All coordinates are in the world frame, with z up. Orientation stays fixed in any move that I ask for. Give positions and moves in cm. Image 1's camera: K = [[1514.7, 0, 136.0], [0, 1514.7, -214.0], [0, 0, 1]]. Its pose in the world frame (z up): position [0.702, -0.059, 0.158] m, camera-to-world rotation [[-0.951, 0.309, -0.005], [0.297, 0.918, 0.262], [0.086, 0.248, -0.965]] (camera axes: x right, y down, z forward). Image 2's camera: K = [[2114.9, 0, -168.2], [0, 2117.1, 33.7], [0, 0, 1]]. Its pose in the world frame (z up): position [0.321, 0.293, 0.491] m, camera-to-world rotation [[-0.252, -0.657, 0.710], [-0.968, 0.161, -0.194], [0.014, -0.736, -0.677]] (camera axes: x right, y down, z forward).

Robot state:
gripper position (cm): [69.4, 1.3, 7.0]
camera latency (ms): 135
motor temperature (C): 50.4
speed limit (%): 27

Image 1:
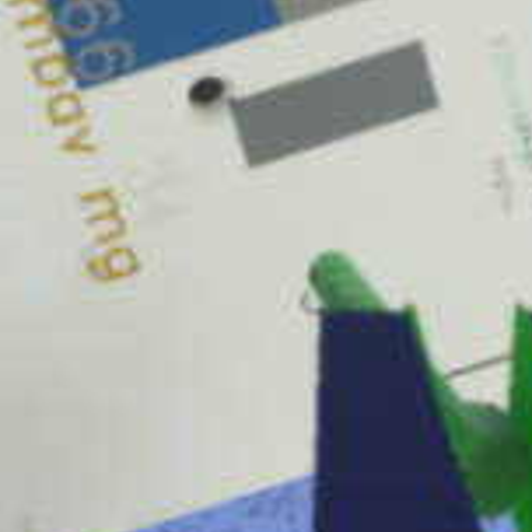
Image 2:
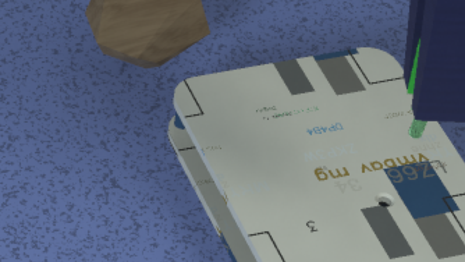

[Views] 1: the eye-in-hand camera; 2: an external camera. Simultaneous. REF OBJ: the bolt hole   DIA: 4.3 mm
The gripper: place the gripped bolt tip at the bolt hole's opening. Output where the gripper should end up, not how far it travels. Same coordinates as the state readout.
[69.9, 1.3, 3.6]
